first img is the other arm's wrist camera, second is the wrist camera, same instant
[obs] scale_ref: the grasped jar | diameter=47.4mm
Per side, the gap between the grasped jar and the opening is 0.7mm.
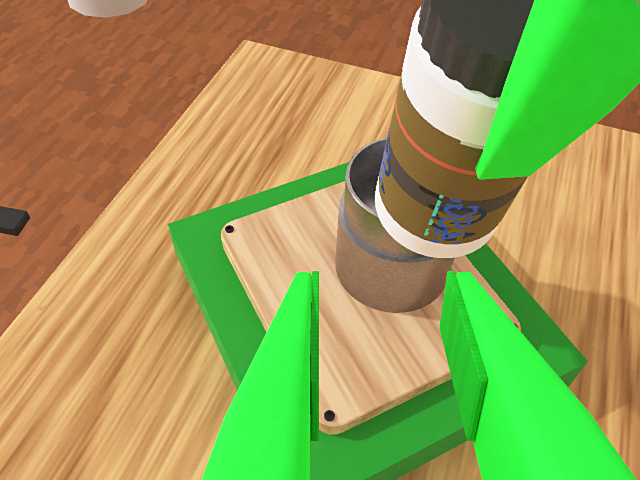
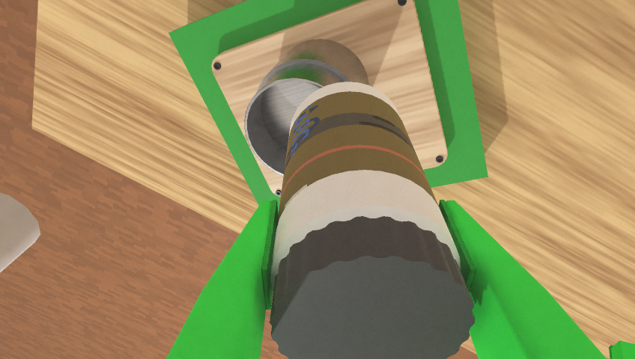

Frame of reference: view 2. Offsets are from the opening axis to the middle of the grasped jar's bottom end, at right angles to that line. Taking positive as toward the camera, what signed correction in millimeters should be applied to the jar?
-12 mm

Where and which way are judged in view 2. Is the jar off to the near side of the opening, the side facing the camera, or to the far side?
near

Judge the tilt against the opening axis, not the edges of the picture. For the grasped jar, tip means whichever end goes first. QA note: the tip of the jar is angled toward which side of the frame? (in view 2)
Left

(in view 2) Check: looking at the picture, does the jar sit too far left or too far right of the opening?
Too far right

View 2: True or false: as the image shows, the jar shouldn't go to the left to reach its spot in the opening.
False
